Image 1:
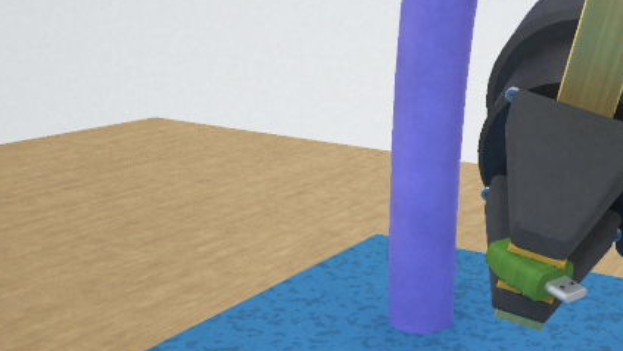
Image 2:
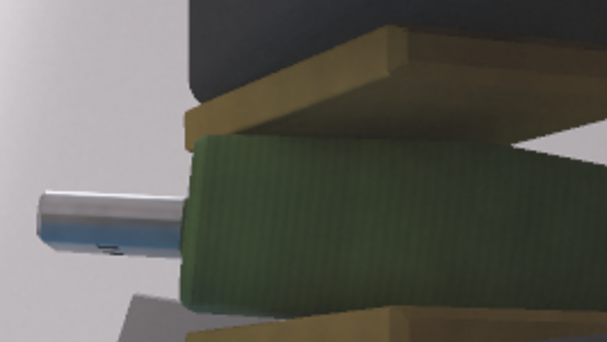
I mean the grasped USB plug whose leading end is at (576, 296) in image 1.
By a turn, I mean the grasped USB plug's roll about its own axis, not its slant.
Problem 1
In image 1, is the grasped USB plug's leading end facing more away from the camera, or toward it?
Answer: Toward
